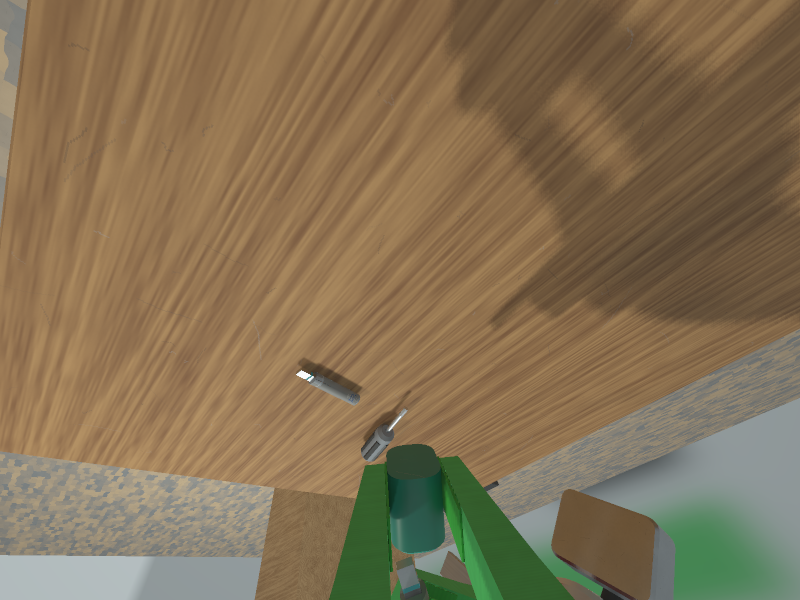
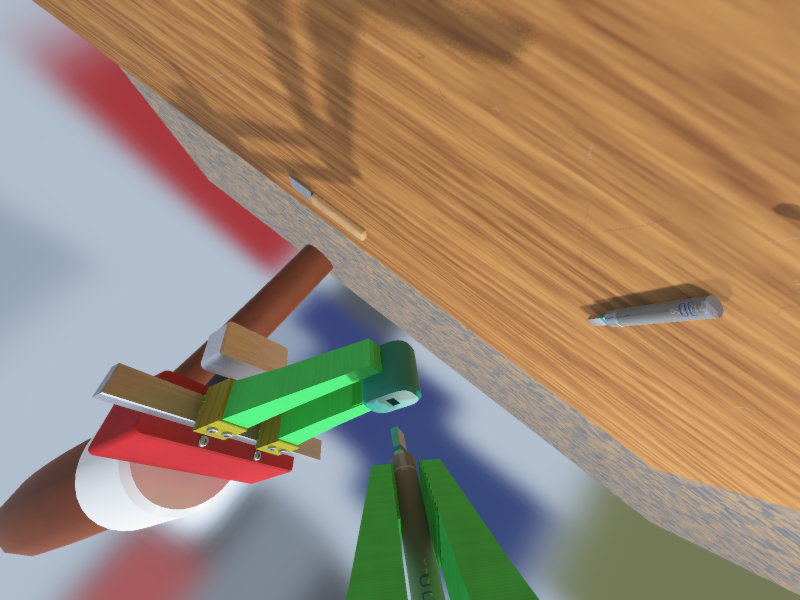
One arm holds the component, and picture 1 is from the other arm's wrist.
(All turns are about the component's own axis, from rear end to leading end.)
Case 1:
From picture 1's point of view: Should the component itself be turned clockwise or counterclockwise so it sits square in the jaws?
counterclockwise
